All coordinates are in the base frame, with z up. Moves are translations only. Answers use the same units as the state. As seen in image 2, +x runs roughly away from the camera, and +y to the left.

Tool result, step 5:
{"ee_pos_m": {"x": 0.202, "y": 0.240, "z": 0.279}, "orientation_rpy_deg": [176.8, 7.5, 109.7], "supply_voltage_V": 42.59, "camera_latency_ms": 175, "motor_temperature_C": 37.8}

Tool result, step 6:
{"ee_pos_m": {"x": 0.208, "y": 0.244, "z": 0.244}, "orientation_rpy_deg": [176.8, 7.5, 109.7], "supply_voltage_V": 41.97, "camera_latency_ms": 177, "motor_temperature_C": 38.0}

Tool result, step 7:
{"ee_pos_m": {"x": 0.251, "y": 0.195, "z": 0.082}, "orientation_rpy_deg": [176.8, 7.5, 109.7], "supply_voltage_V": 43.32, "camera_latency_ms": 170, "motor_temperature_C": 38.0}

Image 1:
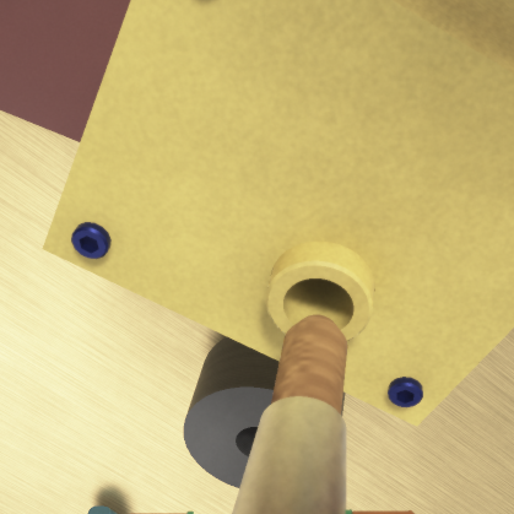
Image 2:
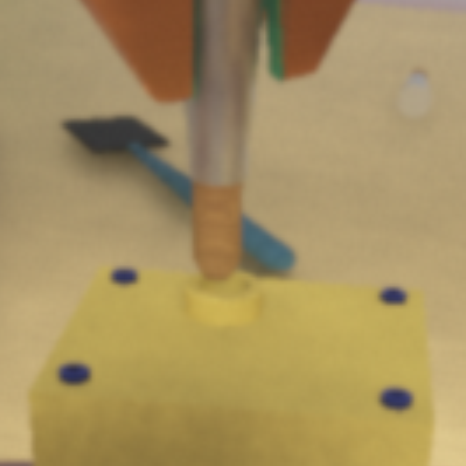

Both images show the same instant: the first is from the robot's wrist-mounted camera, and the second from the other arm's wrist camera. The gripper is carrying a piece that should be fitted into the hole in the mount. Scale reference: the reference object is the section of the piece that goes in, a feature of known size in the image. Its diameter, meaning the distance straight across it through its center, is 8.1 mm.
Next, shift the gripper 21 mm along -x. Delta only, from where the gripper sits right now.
{"x": -0.021, "y": 0.000, "z": 0.000}
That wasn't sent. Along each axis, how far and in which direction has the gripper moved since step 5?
{"x": 0.049, "y": -0.045, "z": -0.197}
